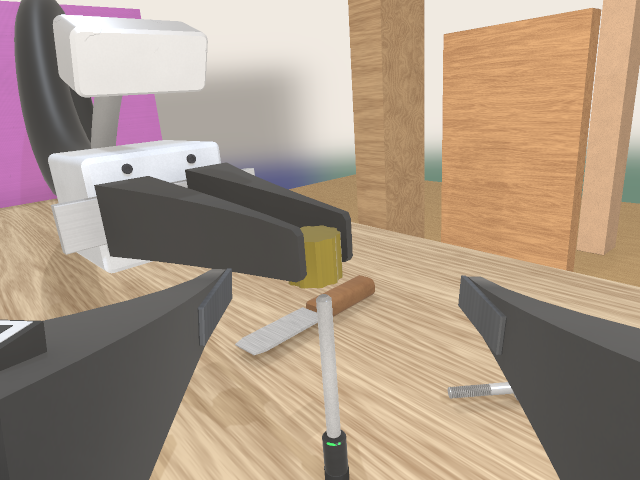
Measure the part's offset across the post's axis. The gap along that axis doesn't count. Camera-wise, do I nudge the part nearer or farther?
farther

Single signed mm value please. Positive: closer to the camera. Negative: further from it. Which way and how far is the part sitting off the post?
2.4

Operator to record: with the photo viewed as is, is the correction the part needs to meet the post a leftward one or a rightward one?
Rightward

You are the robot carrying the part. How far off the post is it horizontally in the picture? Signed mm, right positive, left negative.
-2.6 mm

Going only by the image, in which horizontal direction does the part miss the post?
Leftward
